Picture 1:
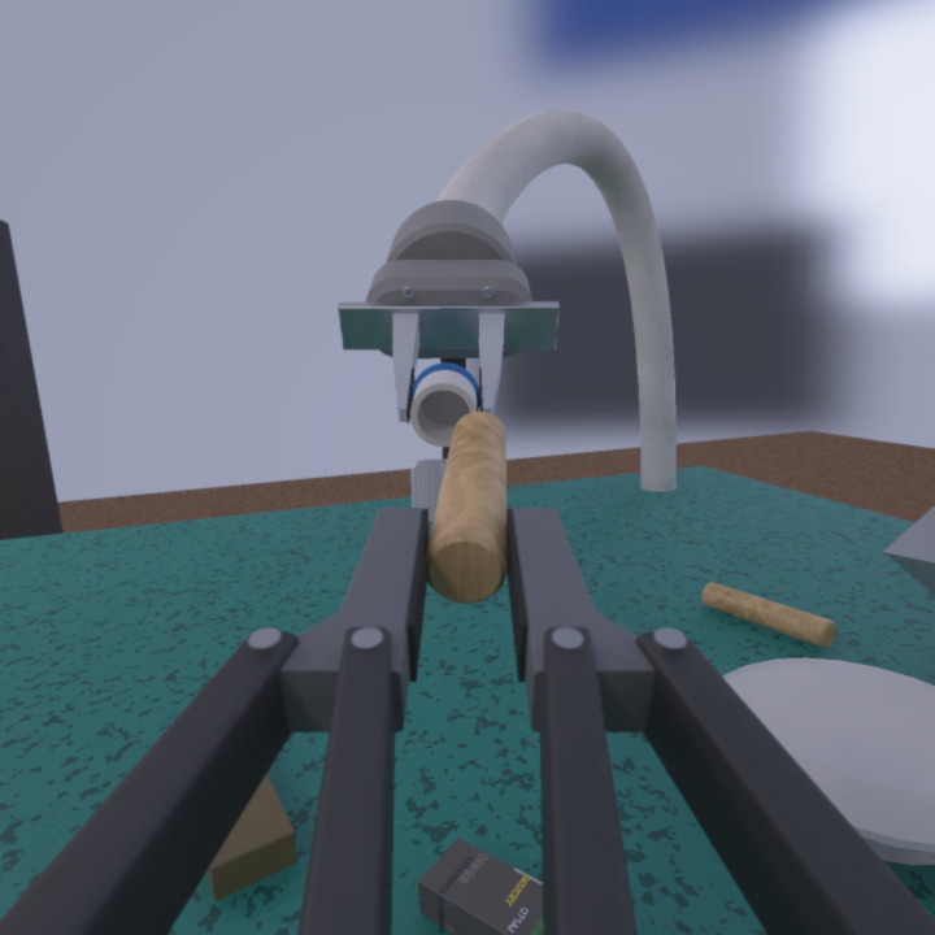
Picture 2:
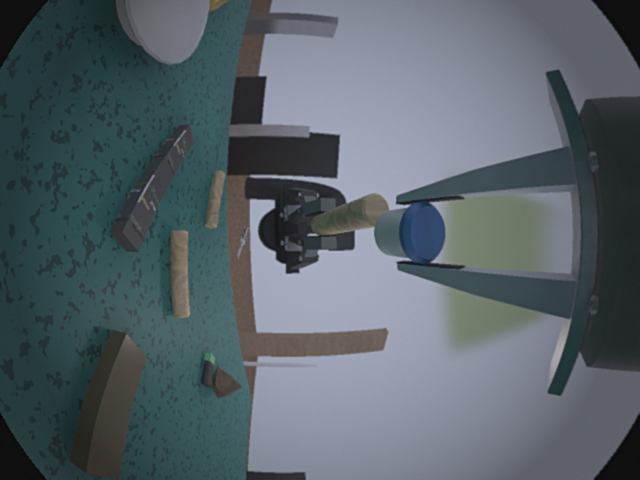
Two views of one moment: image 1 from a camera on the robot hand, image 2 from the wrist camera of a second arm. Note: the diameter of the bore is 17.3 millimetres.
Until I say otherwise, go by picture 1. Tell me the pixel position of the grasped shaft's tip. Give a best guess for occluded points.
[479, 435]

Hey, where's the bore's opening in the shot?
[443, 415]

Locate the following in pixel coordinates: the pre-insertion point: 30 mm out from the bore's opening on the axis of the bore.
[439, 448]

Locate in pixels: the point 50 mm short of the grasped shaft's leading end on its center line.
[472, 504]

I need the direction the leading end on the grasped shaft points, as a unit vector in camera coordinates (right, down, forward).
[0.05, -0.39, 0.92]

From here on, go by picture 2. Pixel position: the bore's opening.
[392, 233]

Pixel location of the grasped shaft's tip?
[377, 209]

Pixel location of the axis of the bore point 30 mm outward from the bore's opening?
[361, 233]

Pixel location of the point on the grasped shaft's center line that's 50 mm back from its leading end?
[335, 221]

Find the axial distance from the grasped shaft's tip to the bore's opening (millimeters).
5.6 mm

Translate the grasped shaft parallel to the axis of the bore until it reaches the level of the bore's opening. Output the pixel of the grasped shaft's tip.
[384, 208]

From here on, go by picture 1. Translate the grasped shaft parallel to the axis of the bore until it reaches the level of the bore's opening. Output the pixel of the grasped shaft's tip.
[479, 429]

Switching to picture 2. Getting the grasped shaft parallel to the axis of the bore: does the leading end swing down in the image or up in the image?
Down

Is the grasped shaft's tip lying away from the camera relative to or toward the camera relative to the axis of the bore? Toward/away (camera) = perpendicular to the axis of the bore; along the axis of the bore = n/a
Toward

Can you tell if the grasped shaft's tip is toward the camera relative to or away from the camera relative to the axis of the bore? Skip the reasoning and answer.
Toward

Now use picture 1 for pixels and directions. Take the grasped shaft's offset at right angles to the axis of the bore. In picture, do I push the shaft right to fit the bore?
No
